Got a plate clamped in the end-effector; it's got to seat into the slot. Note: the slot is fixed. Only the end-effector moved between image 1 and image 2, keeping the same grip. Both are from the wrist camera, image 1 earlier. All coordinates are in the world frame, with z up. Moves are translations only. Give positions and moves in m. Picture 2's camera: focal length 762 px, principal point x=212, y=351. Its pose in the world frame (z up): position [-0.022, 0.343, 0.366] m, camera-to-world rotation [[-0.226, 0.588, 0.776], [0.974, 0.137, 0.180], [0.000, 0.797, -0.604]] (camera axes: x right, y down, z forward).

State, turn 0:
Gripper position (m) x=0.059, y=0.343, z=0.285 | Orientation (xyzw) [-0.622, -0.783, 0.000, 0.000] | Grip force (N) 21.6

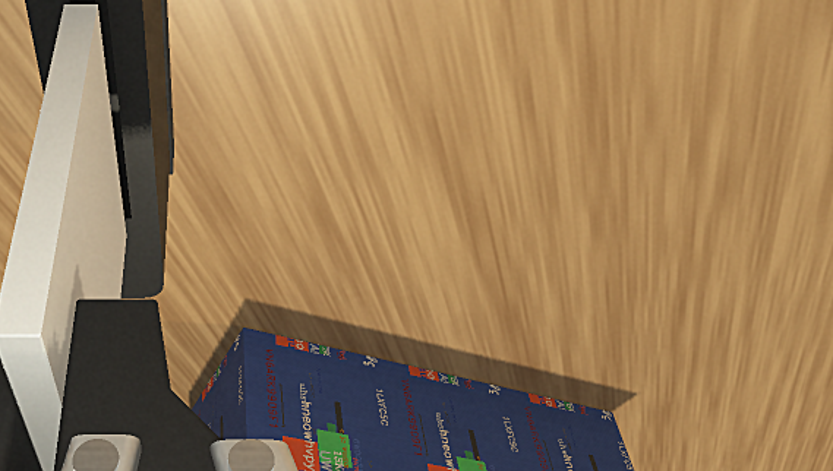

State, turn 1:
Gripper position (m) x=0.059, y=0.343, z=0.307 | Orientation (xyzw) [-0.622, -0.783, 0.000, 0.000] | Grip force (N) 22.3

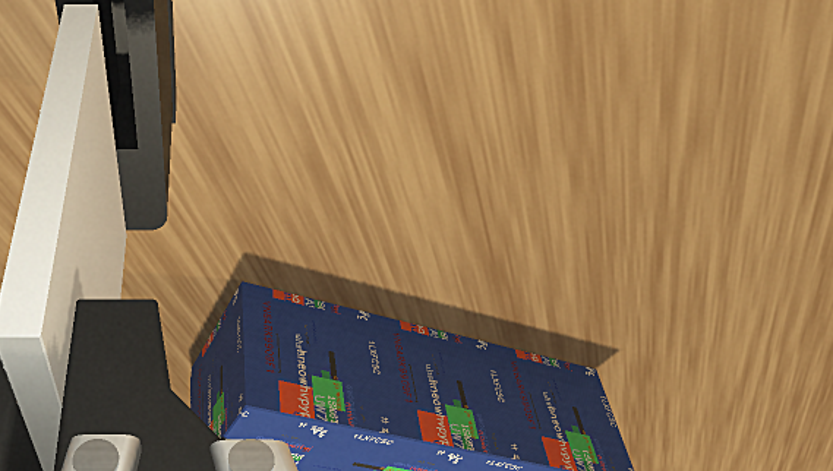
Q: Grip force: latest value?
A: 22.3 N
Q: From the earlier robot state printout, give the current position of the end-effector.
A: x=0.059, y=0.343, z=0.307
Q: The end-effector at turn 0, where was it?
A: x=0.059, y=0.343, z=0.285
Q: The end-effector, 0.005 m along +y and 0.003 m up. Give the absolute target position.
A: x=0.059, y=0.348, z=0.310
